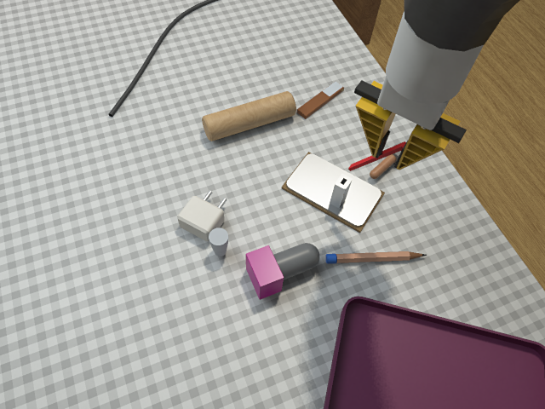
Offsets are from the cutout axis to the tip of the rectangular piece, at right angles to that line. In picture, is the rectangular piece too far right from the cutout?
Yes
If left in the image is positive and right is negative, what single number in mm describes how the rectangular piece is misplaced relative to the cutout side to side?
-2.7 mm
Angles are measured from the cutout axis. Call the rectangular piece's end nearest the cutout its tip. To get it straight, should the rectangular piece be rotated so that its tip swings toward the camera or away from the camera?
Toward the camera
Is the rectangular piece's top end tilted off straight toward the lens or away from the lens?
Toward the lens, 7 degrees.
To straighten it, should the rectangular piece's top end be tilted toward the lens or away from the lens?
Away from the lens, 7 degrees.
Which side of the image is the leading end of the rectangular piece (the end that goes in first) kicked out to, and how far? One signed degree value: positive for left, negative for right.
31°
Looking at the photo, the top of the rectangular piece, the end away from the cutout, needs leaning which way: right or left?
left
